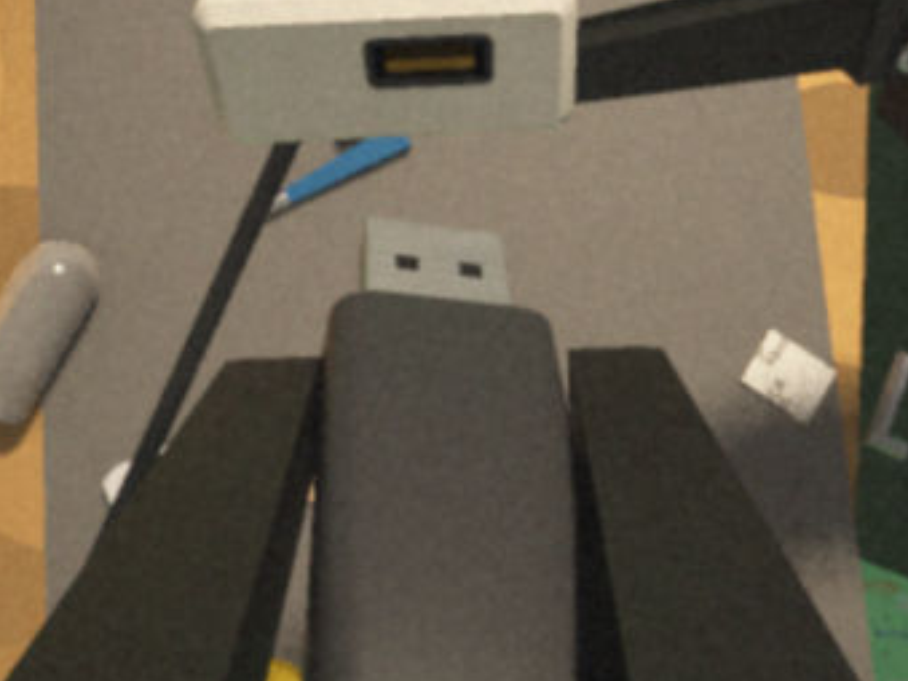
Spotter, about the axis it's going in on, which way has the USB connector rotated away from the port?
Clockwise
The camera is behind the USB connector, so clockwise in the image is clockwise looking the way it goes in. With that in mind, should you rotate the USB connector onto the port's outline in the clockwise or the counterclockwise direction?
Rotate it in the counterclockwise direction.
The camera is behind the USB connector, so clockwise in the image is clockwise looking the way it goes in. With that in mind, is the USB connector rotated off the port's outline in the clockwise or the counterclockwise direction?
It's rotated off in the clockwise direction.
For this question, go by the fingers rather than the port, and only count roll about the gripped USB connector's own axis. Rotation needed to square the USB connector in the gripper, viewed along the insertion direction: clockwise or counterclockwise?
Counterclockwise
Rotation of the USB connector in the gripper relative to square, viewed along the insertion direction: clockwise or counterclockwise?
Clockwise
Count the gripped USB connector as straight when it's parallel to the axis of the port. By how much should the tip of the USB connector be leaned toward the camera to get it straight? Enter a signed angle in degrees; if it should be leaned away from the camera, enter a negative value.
6°
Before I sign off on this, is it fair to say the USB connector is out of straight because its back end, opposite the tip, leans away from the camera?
No
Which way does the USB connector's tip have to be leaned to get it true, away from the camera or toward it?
Toward
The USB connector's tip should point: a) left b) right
b
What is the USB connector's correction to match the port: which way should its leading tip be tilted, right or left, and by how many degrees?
Right, 2 degrees
